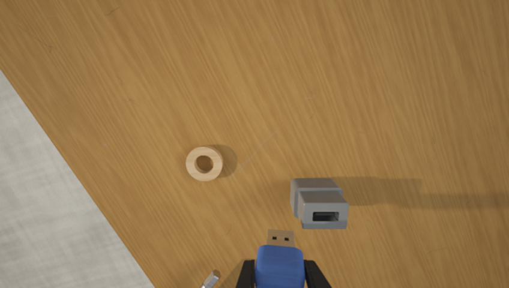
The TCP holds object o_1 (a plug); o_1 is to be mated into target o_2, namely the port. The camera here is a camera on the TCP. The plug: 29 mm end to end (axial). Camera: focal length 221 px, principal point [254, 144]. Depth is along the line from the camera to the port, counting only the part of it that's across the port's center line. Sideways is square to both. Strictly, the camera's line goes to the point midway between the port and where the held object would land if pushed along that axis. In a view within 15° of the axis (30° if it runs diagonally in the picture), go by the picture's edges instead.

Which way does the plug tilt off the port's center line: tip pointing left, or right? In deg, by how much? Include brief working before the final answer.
Tip at [280, 233]
20 mm back along its center line: [279, 270]
If it were straight, that would be at [286, 266]
The difference has a component of 8.5 px left
At about 2.6 px/mm, that's 8.5 / 2.6 = 3.3 mm
Its back end leans asin(3.3 / 20) = 9° that way, so its tip points right
Answer: 9° right

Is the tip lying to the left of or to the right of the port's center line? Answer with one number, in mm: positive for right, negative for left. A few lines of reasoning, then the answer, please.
Tip at [280, 233], port at [325, 216]
Gap along the axis ≈ 4.4 mm
Pushed straight in, it lands at [279, 228]
Its miss has a component of 47.1 px left
Scale that way ≈ 2.08 px/mm
Offset = 47.1 / 2.08 = 22.6 mm
Answer: -22.6
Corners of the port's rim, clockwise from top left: [312, 211], [339, 211], [338, 221], [312, 221]
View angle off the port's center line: 35°
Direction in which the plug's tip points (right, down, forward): [0.13, -0.34, 0.93]
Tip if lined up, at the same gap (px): [328, 221]
